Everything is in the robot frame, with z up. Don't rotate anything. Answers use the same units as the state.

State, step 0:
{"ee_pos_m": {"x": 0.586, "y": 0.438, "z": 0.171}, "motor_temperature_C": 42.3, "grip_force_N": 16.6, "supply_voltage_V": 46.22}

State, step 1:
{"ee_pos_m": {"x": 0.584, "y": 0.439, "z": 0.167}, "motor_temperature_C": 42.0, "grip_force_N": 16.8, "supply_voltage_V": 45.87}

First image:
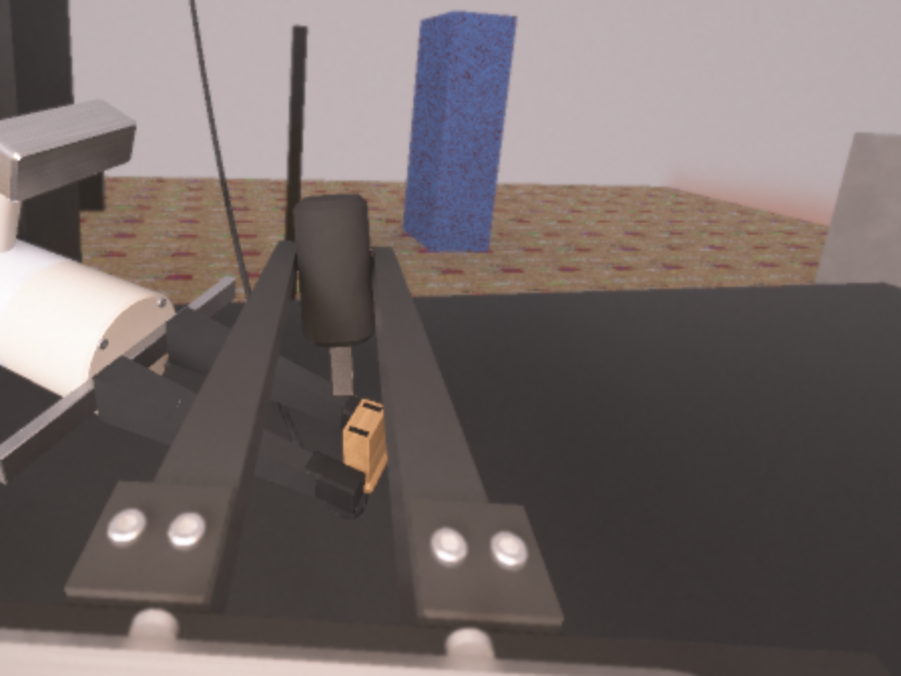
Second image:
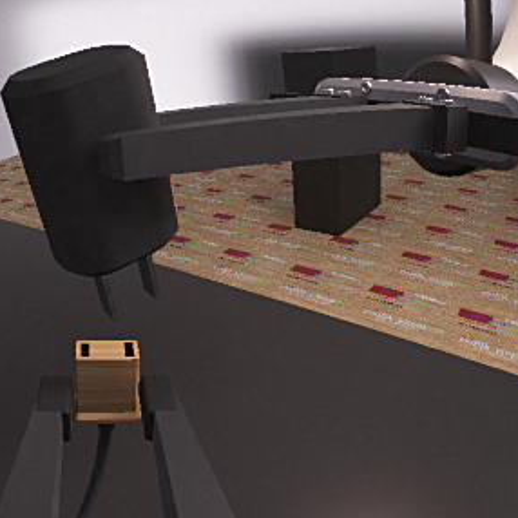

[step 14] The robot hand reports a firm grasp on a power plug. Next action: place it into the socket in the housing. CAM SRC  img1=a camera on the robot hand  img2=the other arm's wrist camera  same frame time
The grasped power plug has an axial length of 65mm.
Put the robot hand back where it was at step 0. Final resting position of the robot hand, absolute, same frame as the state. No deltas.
{"x": 0.586, "y": 0.438, "z": 0.171}
